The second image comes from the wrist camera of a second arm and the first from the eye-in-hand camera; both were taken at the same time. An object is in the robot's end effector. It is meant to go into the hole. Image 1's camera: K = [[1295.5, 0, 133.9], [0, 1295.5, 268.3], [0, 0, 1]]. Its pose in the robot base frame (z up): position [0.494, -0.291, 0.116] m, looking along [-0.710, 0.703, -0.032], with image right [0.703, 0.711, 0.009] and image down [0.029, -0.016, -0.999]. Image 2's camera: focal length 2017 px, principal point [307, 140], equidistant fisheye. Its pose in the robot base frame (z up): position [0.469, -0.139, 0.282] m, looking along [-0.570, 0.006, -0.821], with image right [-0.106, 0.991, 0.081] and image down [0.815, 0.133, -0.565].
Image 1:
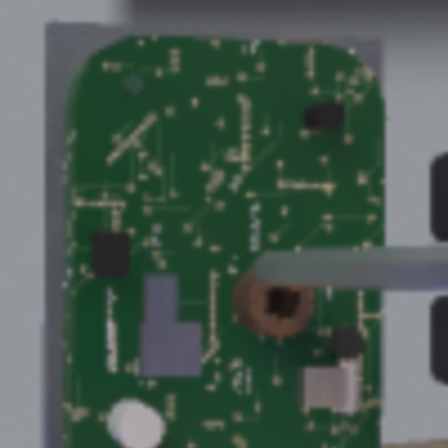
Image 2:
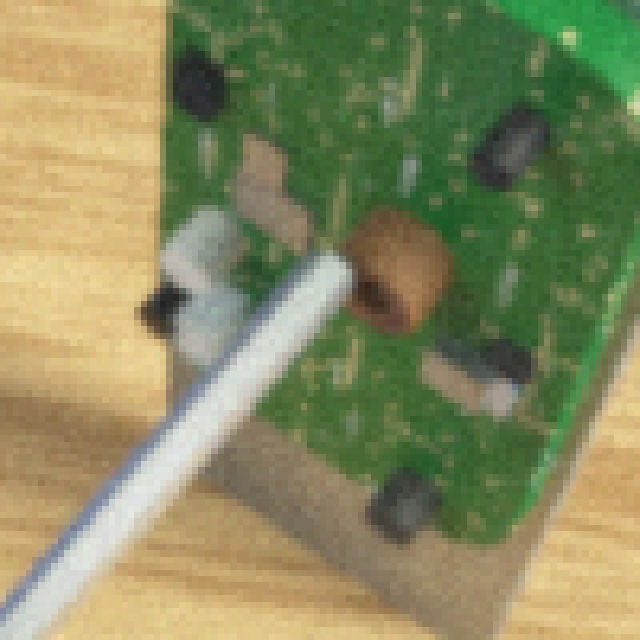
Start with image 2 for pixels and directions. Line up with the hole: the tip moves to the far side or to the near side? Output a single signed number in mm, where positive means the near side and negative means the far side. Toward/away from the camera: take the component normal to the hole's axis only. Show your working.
Image 2: tip at [332, 267], hole at [368, 298]
Image 1: tip at [267, 268], hole at [282, 302]
Let g be the gap along the axis, d the offset away from image 2's camera, and s the offset to the right in image 2
s ≈ -4.7 mm
In image 2 it looks -0.1 mm out along the axis: 0.88 g + 0.47 d + 0.01 s = -0.1
In image 1 it looks -4.8 mm across the axis (down is positive): 1.0 d + 0.1 s = -4.8
Solving: g = 2.3 mm, d = -4.3 mm
Final answer: -4.3
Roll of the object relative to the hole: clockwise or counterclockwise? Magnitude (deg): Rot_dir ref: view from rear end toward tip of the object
Can't tell exactly from this view: probably between 1° counterclockwise and 31° counterclockwise. A closer look or another angle would help.
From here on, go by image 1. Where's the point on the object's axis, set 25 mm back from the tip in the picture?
[333, 268]
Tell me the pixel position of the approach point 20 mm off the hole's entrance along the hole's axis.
[334, 310]
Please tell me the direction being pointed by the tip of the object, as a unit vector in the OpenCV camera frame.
[-0.27, 0.00, 0.96]
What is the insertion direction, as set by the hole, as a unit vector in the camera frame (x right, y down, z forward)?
[-0.27, -0.03, 0.96]
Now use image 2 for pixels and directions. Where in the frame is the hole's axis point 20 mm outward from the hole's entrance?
[253, 437]
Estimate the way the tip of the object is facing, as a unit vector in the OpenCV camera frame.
[0.57, -0.63, 0.53]
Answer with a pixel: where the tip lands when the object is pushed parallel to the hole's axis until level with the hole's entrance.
[345, 252]
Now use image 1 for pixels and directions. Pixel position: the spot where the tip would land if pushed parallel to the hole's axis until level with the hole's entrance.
[262, 268]
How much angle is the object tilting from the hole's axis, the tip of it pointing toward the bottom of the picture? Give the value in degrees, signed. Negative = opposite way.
2
